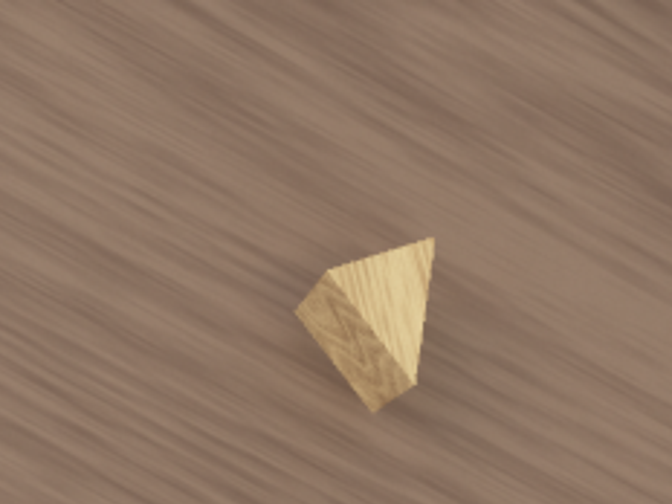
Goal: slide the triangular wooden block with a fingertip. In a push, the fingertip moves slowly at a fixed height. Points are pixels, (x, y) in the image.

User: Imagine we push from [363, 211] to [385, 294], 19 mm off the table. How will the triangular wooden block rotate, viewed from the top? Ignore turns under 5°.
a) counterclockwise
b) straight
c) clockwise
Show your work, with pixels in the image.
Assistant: In the image, it goes mostly down.
The center of mass is at [371, 318].
The push's line passes right of the center of mass.
Pushing down, right of the center of mass, turns it clockwise.
Answer: c
